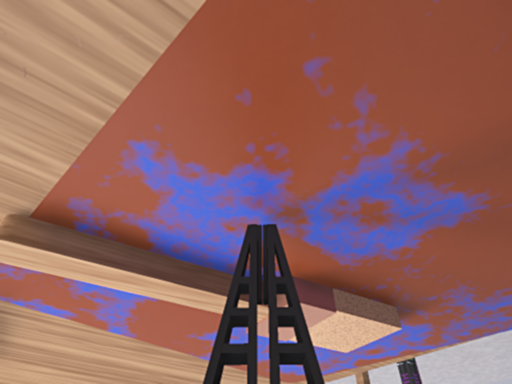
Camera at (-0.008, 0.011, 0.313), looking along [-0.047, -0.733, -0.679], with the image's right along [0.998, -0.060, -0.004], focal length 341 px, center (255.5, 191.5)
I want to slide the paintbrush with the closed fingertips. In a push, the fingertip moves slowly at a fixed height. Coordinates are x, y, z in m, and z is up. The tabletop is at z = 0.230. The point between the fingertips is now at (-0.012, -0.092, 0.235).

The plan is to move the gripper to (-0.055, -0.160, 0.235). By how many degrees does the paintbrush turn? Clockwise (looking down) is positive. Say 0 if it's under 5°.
-25

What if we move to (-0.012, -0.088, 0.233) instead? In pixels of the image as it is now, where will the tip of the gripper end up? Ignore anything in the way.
(261, 215)
